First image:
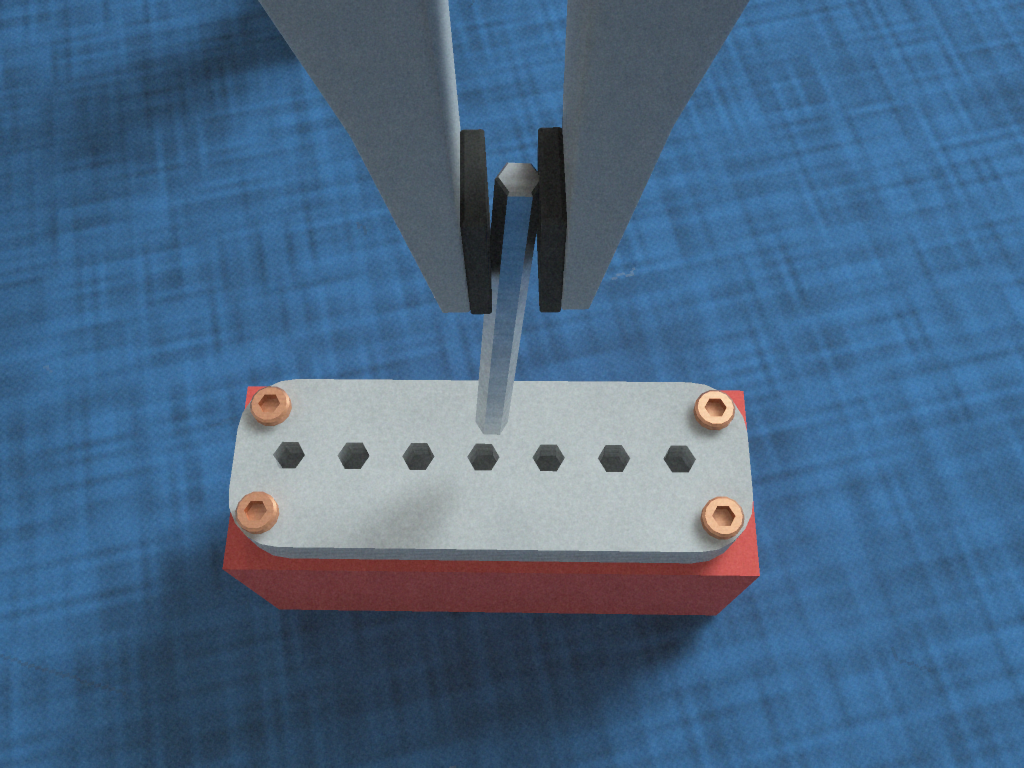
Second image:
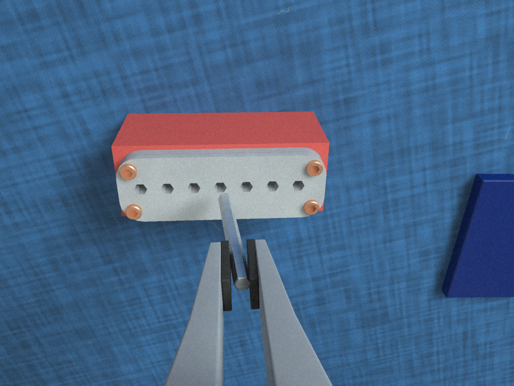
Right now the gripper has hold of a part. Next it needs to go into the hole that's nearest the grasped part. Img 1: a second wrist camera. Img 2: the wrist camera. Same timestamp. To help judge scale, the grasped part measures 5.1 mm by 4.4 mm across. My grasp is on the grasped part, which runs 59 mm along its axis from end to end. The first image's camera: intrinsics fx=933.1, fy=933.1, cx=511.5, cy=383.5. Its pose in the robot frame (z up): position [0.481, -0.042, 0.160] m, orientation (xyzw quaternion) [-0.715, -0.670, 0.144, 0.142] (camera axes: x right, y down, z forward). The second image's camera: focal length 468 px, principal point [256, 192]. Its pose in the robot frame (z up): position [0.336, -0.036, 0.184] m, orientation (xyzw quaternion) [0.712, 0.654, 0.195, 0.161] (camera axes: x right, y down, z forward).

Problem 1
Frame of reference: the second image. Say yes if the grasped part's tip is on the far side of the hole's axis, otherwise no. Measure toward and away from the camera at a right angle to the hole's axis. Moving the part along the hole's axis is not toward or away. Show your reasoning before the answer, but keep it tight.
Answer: The second image: tip at [224, 198], hole at [220, 187]
The first image: tip at [491, 422], hole at [483, 457]
Let g be the gap along the axis, d the offset away from the second image's camera, and s the offset to the right in the second image
s ≈ 1.7 mm
In the second image it looks 4.1 mm out along the axis: 0.48 g + 0.88 d - 0.01 s = 4.1
In the first image it looks 5.2 mm out along the axis: 0.33 g - 0.93 d - 0.16 s = 5.2
Solving: g = 11.7 mm, d = -1.7 mm
Answer: No

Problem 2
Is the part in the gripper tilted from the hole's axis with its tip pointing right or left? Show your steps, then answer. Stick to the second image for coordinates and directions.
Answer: Tip at [224, 198]
50 mm back along its center line: [239, 267]
If it were straight, that would be at [225, 279]
The difference has a component of 13.5 px right
At about 3.32 px/mm, that's 13.5 / 3.32 = 4.1 mm
Its tail end leans asin(4.1 / 50) = 5° that way, so its tip points left
Answer: Left

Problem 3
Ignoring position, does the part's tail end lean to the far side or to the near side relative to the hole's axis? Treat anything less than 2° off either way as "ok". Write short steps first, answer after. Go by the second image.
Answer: If it were straight, the part would be seen about 30° from end-on
It's seen about 25° from end-on
Its tail end leans 30 - 25 = 5° to the near side, so its tip points to the far side
Answer: Near side

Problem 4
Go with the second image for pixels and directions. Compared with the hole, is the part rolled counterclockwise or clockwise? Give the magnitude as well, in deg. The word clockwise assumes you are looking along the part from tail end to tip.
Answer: Counterclockwise, 2°
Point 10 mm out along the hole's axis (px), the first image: [480, 436]
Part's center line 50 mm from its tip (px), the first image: [513, 228]
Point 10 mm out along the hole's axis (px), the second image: [220, 199]
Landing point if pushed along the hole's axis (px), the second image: [224, 183]
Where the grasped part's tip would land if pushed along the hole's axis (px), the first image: [493, 447]
